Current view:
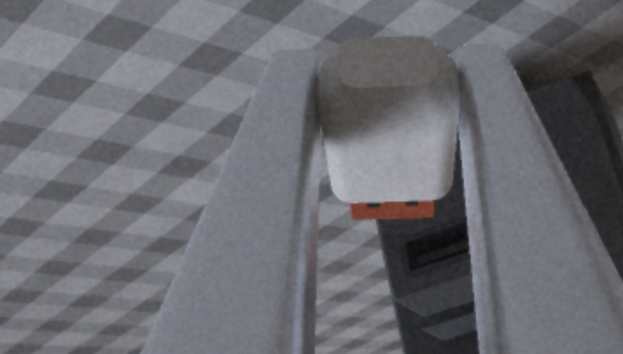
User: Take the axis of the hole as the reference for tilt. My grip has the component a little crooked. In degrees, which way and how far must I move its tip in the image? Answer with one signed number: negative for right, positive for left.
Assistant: -21°
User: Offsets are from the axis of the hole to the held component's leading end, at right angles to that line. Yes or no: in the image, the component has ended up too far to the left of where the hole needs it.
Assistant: No
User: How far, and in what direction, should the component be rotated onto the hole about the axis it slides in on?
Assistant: 10 degrees counterclockwise
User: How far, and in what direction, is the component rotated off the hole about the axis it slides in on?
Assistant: 10 degrees clockwise
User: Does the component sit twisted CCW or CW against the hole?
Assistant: It sits twisted 10° CW.
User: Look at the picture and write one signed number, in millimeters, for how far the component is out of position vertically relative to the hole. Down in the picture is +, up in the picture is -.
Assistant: +0.7 mm
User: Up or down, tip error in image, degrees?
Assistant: Down 4°
